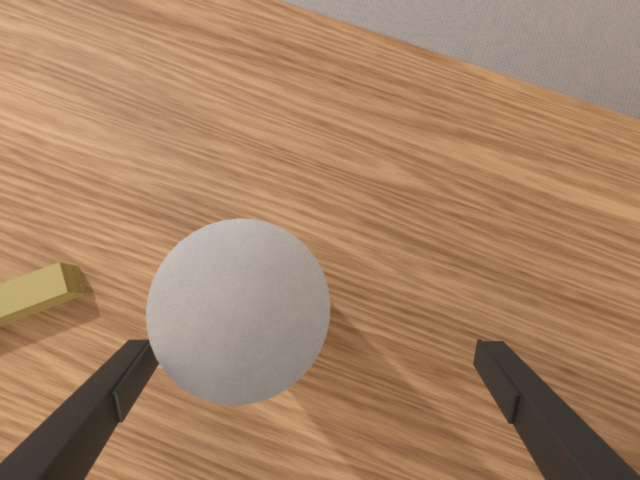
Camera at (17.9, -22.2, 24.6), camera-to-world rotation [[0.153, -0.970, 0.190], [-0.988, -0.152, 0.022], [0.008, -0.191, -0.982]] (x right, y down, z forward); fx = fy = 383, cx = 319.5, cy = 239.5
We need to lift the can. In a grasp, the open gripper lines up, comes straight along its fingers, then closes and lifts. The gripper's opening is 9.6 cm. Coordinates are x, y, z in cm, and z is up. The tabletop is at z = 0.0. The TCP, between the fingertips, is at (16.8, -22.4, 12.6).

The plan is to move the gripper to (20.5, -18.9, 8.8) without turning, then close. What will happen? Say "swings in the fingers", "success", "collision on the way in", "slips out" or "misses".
success

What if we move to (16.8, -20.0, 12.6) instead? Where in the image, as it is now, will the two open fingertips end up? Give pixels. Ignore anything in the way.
(81, 338) and (397, 339)

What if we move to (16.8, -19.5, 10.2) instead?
(108, 332) and (371, 333)
